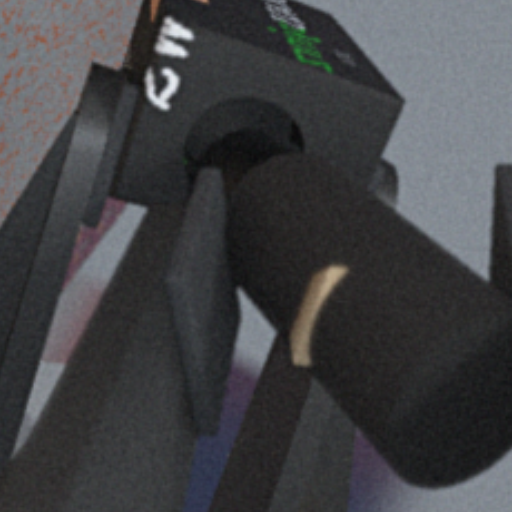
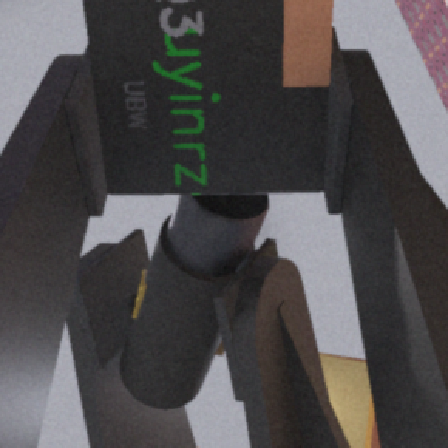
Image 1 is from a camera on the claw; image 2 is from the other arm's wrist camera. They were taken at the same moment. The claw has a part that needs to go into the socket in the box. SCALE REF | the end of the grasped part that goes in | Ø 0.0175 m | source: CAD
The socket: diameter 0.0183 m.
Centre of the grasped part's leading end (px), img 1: [243, 182]
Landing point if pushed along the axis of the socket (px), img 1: [239, 167]
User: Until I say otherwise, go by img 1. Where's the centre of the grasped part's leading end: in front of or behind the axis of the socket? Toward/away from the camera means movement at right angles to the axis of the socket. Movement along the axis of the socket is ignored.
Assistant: Behind
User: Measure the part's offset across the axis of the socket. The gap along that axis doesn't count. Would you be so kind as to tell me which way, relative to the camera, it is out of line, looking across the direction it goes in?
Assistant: Away from the camera
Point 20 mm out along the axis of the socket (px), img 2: [229, 239]
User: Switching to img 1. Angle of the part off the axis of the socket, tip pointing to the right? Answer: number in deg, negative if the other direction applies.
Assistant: -16.8
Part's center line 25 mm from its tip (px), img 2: [195, 277]
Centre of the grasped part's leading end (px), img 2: [228, 188]
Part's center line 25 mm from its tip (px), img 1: [324, 260]
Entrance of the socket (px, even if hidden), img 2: [226, 157]
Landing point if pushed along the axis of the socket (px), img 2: [227, 163]
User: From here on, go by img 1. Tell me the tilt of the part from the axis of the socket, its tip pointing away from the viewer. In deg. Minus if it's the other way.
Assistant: -6.5
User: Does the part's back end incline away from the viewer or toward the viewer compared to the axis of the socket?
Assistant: Away
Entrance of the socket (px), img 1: [245, 155]
